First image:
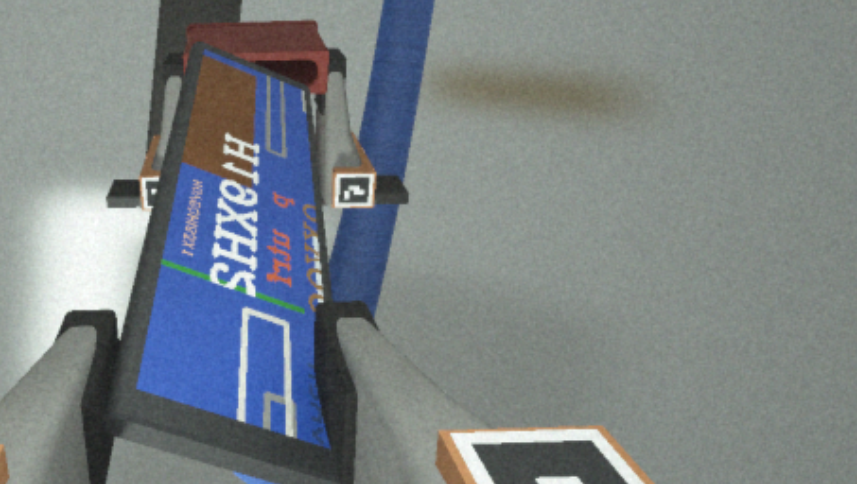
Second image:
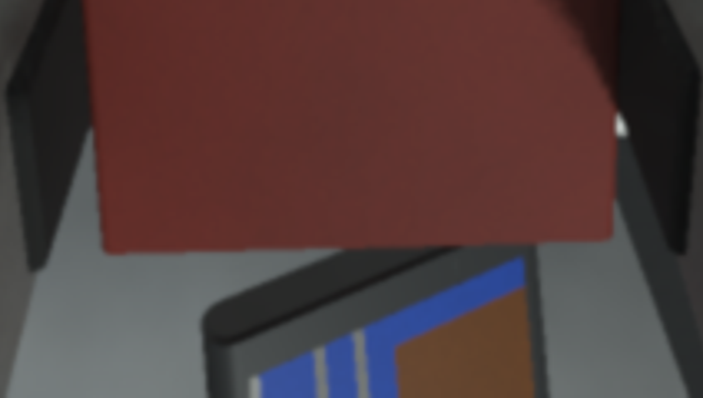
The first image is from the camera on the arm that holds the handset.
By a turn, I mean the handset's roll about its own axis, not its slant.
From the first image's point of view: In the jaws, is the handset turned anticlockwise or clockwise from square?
Clockwise
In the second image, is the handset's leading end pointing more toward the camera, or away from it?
Toward
